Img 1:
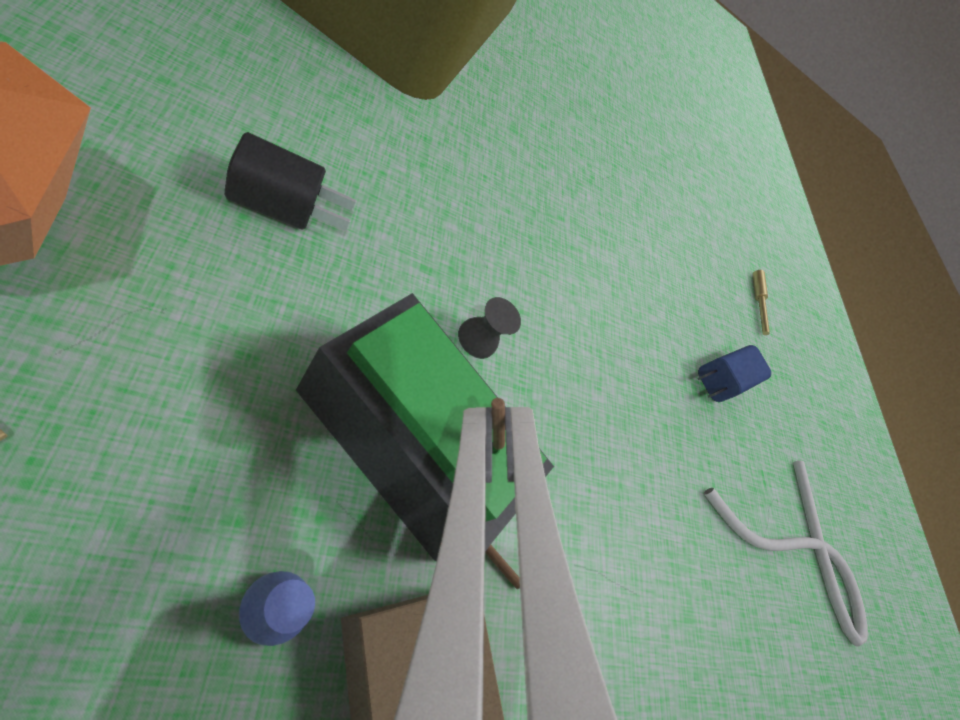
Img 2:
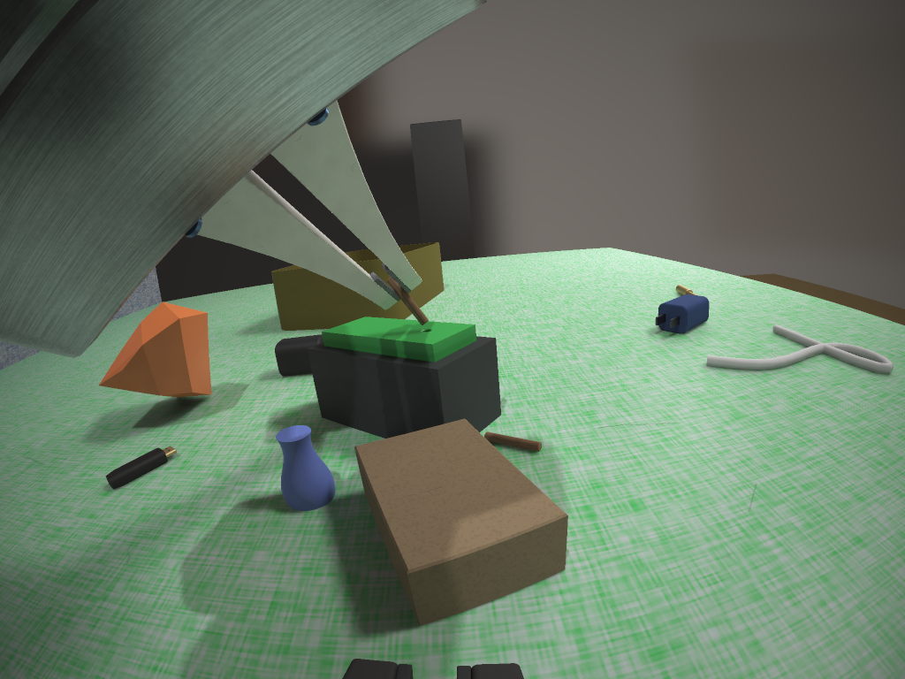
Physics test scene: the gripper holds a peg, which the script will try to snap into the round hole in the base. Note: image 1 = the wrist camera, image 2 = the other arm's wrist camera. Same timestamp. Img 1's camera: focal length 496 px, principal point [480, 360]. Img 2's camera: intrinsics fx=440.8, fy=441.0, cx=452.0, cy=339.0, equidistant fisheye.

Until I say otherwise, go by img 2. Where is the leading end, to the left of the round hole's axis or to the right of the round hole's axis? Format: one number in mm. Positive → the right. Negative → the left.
0
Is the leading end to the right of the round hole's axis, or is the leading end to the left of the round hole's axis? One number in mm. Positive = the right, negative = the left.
0
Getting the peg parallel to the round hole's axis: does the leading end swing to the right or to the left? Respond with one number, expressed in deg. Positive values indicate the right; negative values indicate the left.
-31.4
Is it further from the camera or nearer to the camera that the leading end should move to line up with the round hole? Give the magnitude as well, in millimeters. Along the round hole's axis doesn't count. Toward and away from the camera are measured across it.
0 mm
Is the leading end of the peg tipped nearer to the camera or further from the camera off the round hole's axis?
Nearer
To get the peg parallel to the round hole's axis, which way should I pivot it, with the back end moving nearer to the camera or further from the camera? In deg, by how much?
Nearer, 10.7 degrees
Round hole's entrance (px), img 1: [493, 447]
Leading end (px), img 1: [498, 444]
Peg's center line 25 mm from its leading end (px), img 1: [498, 405]
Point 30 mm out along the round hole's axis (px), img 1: [544, 421]
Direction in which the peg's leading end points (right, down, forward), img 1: [0.04, 0.62, 0.79]
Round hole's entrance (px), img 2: [426, 330]
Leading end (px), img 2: [425, 323]
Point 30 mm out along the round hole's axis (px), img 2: [418, 265]
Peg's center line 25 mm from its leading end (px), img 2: [391, 280]
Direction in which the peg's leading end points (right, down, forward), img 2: [0.61, 0.78, 0.10]
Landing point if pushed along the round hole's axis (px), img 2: [426, 330]
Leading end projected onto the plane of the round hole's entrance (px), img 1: [493, 447]
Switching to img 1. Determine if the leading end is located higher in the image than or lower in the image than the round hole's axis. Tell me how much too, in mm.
0 mm
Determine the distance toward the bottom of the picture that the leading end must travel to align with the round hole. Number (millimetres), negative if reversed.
0
